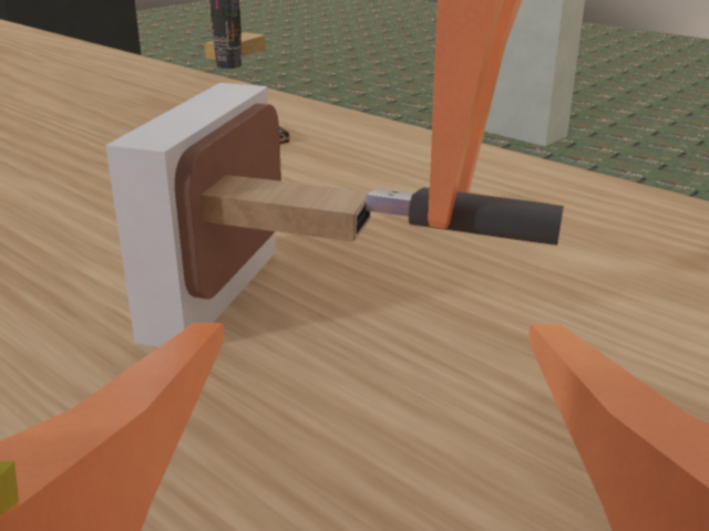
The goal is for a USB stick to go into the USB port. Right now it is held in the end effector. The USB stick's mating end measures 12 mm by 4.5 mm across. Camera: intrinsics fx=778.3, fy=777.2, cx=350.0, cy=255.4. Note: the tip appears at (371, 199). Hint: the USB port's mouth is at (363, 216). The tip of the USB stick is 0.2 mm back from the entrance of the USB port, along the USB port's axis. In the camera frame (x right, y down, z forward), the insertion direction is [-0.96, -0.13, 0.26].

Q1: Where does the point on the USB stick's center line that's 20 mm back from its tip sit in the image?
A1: (445, 209)

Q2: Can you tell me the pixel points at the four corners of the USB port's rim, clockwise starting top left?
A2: (370, 198), (370, 216), (356, 235), (356, 216)

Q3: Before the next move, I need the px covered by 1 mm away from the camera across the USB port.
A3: 1.0

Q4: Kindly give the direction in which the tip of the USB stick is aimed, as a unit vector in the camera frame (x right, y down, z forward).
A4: [-0.96, -0.15, 0.25]

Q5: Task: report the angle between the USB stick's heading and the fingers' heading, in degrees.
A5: 90

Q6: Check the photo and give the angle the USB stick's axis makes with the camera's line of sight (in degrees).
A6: 76

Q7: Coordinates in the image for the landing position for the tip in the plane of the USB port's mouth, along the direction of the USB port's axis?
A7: (370, 199)

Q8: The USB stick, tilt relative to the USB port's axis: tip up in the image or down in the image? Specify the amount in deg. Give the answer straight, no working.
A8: 1° up

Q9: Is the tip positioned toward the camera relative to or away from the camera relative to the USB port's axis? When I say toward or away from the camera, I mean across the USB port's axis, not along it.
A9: Away

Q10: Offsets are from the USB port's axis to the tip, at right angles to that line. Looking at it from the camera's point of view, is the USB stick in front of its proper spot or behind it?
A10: behind

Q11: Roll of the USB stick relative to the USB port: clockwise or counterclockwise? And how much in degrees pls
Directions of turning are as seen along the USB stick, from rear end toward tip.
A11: 13° clockwise

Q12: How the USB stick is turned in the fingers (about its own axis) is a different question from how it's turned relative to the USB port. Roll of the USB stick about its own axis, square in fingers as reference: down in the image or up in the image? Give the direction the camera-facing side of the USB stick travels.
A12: Down
